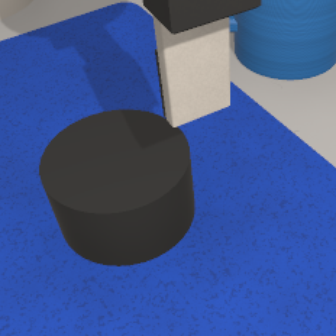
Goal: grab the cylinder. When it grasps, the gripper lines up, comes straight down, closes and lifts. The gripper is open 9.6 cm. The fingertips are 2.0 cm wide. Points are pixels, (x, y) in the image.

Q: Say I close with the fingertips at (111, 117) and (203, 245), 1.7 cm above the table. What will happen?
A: It's held firmly, and lifts cleanly.
